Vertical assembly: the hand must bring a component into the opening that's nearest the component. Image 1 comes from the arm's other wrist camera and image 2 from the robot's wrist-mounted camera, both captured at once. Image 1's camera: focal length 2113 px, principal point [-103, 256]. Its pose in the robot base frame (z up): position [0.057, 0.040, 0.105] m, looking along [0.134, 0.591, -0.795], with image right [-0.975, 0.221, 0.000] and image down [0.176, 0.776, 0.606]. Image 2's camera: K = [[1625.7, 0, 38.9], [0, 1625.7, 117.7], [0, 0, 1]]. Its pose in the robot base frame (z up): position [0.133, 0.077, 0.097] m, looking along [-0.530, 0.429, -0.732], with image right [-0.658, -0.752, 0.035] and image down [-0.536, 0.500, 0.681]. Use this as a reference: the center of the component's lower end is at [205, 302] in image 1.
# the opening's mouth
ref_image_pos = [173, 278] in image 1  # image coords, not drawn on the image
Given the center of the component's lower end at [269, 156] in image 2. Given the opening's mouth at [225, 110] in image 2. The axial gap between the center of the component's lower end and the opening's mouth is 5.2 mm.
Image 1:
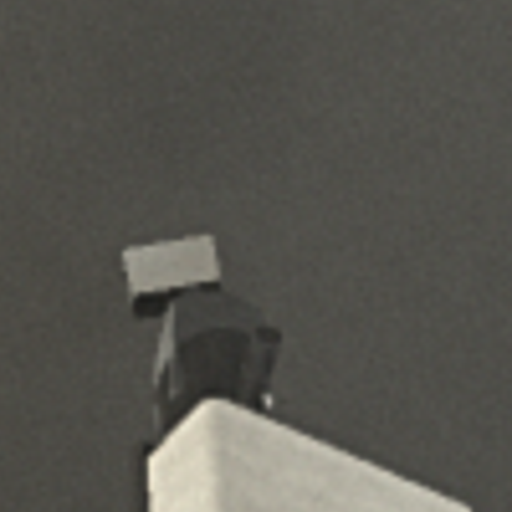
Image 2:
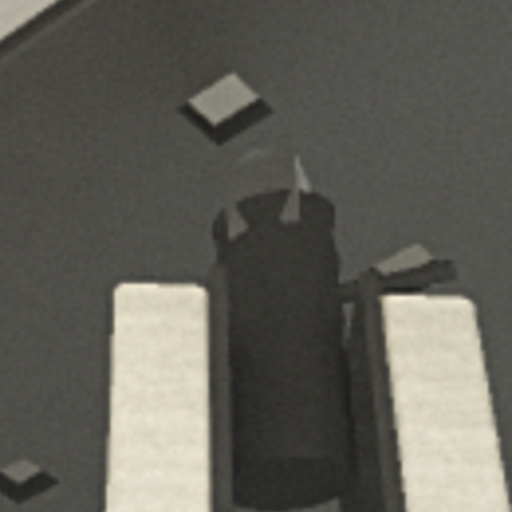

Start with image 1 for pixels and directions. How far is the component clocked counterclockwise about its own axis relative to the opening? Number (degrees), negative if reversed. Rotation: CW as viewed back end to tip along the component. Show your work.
Across its tip, its midline runs from [187, 300] to [224, 304]
Matched to the opening, that would run from [187, 304] to [224, 299]
So it's rolled about 19° clockwise
So: -19
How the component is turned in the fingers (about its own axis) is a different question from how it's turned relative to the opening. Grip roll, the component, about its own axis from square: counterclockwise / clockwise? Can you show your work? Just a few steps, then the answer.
Across its tip, its midline runs from [187, 300] to [224, 304]
Square in the fingers, that would run from [190, 295] to [221, 309]
So it's rolled about 22° counterclockwise
So: Counterclockwise
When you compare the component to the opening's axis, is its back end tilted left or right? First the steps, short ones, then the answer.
Tip at [205, 302]
10 mm back along its center line: [214, 431]
If it were straight, that would be at [227, 420]
The difference has a component of 15.4 px left
At about 19.17 px/mm, that's 15.4 / 19.17 = 0.8 mm
Its back end leans asin(0.8 / 10) = 5° that way, so its tip points right
So: Left
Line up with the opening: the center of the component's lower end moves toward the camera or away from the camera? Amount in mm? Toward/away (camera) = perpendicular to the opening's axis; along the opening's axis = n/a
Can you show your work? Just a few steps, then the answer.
Image 1: tip at [205, 302], opening at [173, 278]
Image 2: tip at [269, 156], opening at [225, 110]
Let g be the gap along the axis, d the offset away from image 1's camera, and s the offset to the right in image 1
s ≈ 1.6 mm
In image 1 it looks 1.6 mm out along the axis: 0.62 g + 0.78 d - 0.01 s = 1.6
In image 2 it looks 2.6 mm across the axis (right is positive): -0.87 d + 0.49 s = 2.6
Solving: g = 5.2 mm, d = -2.1 mm
So: Away, 2.1 mm
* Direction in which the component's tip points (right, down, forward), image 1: [0.06, -0.66, 0.74]
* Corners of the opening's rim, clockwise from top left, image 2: [175, 109], [232, 73], [274, 112], [218, 146]
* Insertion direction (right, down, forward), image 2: [-0.04, -0.68, 0.73]
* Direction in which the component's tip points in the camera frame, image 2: [0.06, -0.66, 0.74]
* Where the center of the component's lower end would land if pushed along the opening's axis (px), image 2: [259, 108]
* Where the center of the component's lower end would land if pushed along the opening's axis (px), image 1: [195, 246]
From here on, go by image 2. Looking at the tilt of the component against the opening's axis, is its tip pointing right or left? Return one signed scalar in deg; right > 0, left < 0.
5
